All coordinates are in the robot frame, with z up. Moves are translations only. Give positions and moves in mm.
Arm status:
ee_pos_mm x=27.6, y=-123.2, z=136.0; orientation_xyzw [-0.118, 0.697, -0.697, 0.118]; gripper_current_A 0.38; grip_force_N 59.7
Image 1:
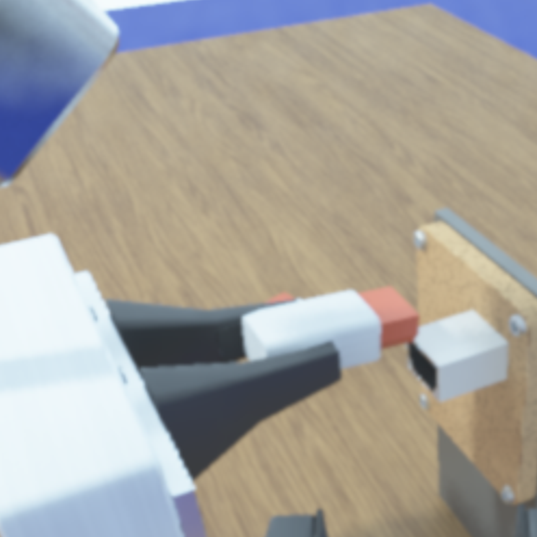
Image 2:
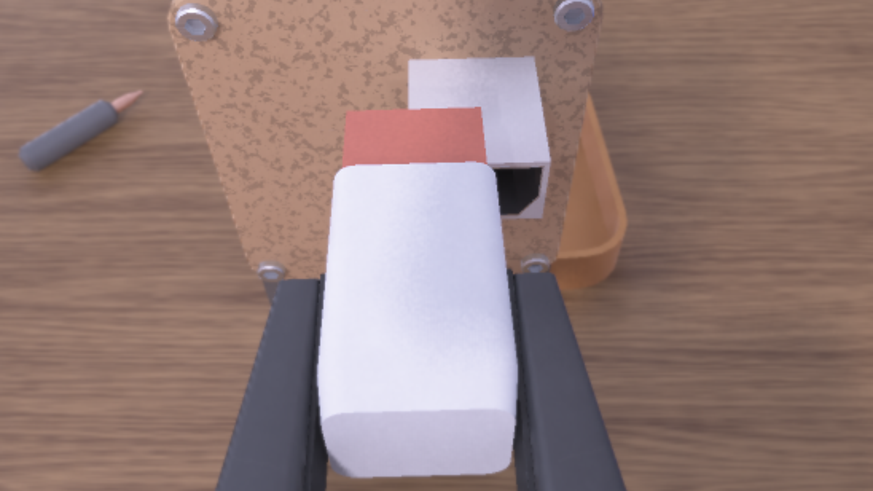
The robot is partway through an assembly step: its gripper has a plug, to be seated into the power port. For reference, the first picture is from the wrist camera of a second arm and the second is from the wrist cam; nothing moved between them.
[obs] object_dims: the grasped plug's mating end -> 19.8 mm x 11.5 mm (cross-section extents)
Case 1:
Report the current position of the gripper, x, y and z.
x=27.6, y=-123.2, z=136.0
